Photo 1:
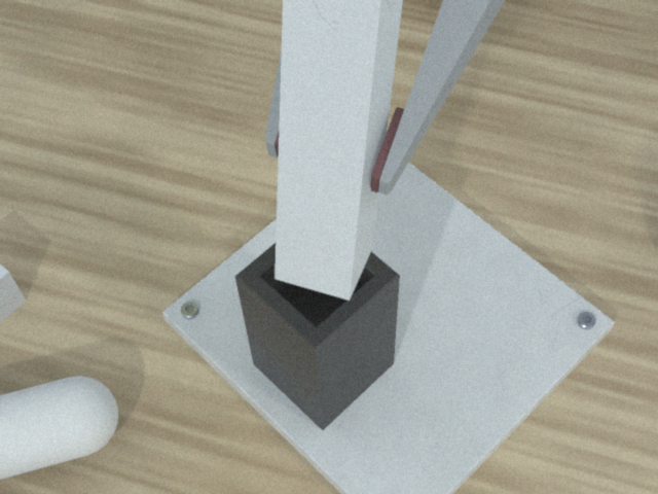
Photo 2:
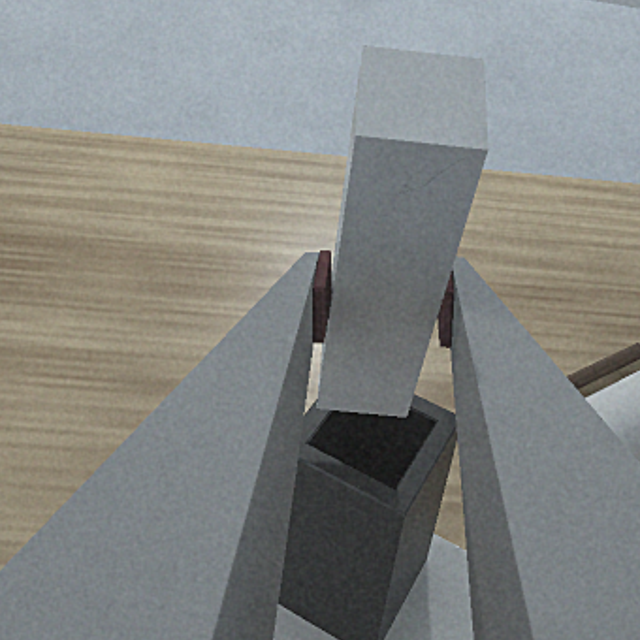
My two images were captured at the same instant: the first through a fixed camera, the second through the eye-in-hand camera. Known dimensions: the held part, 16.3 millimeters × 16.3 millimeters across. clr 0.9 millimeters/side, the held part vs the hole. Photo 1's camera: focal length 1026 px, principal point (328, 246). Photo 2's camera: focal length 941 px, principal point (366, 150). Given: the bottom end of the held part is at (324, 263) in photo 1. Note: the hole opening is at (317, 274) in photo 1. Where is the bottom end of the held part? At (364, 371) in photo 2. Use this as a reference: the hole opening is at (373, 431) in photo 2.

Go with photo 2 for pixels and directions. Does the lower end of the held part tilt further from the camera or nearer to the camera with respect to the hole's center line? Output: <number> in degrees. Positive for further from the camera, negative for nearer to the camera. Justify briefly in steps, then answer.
If it were straight, the held part would be seen about 43° from end-on
It's seen about 29° from end-on
Its tail end leans 43 - 29 = 14° nearer to the camera, so its lower end points further from the camera
=> 14
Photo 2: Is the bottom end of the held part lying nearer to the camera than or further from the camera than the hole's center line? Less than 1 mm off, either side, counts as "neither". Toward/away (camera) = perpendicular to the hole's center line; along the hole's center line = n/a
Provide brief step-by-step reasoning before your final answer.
Photo 2: lower end at (364, 371), hole at (373, 431)
Photo 1: lower end at (324, 263), hole at (317, 274)
Let g be the gap along the axis, d the offset away from photo 2's camera, and s the offset to the right in photo 2
s ≈ -3.6 mm
In photo 2 it looks 10.0 mm out along the axis: 0.65 g + 0.76 d + 0.01 s = 10.0
In photo 1 it looks 2.3 mm out along the axis: 0.5 g - 0.76 d + 0.42 s = 2.3
Solving: g = 12.0 mm, d = 2.9 mm
=> Further
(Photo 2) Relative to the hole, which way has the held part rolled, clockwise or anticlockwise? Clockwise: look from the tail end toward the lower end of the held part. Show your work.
Across its lower end, its midline runs from (320, 367) to (407, 376)
Matched to the hole, that would run from (326, 350) to (402, 393)
So it's rolled about 27° anticlockwise
=> Anticlockwise
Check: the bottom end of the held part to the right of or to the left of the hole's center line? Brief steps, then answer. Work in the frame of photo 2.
Lower end at (364, 371), hole at (373, 431)
Gap along the axis ≈ 12.1 mm
Pushed straight in, it lands at (356, 416)
Its miss has a component of 18.9 px to the left
Scale that way ≈ 5.27 px/mm
Offset = 18.9 / 5.27 = 3.6 mm
=> Left
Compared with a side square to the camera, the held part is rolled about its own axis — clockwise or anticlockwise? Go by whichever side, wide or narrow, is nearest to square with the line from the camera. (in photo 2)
Anticlockwise
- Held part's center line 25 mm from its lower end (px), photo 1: (331, 173)
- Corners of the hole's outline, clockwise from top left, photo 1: (259, 275), (317, 226), (374, 274), (316, 326)
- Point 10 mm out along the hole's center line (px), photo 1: (315, 251)
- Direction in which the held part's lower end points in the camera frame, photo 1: [-0.06, 0.71, 0.70]
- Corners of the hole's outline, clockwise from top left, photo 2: (354, 380), (436, 420), (394, 488), (307, 442)
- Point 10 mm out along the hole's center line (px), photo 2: (379, 395)
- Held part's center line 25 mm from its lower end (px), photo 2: (379, 298)
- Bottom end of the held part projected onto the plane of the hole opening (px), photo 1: (326, 290)
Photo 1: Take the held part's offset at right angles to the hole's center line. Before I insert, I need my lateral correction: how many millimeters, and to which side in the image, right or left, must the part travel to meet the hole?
1.8 mm, left
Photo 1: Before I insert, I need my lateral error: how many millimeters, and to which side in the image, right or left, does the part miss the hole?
1.8 mm, right
